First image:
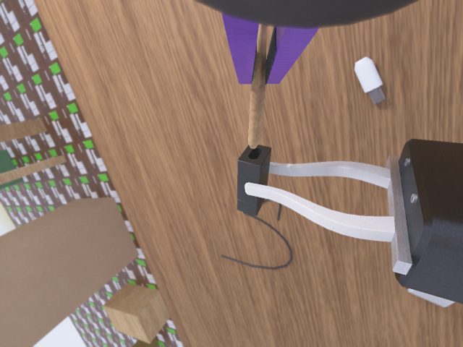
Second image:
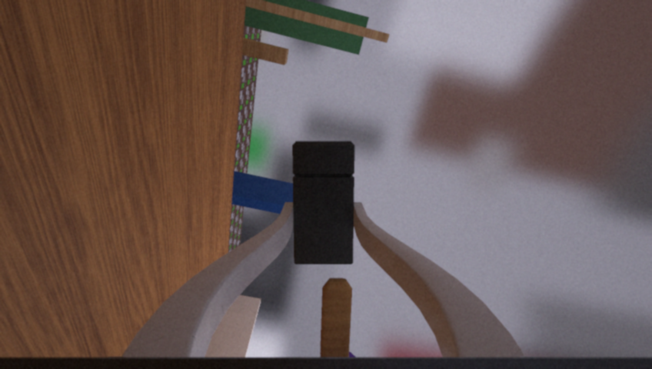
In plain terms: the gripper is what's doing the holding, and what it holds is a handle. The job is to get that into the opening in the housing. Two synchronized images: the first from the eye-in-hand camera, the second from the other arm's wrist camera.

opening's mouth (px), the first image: [255, 153]
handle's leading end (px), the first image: [254, 145]
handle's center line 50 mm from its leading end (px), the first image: [260, 63]
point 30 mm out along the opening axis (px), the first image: [257, 113]
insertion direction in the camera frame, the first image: [0.01, 0.78, 0.63]
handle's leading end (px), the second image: [337, 279]
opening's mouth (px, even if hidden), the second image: [323, 256]
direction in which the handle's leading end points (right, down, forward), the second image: [0.03, -0.99, -0.14]
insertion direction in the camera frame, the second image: [0.00, -0.99, -0.13]
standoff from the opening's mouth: 10.2 mm
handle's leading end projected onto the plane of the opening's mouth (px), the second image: [337, 257]
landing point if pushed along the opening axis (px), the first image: [253, 158]

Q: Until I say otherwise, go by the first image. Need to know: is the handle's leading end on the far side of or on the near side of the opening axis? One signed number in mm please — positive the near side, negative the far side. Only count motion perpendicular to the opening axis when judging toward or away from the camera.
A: 6.3

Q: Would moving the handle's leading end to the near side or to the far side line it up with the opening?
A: far side

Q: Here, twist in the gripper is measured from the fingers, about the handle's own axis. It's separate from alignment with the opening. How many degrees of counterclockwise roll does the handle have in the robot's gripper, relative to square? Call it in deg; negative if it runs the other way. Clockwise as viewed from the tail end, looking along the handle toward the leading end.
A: -22

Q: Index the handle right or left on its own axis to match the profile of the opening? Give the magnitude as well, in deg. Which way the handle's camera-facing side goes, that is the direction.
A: 0°

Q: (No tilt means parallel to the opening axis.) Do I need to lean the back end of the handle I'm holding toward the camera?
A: Yes.

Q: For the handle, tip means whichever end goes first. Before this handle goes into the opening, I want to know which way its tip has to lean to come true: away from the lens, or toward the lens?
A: Away from the lens

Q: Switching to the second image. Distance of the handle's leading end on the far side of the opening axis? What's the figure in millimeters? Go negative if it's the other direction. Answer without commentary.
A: -0.9
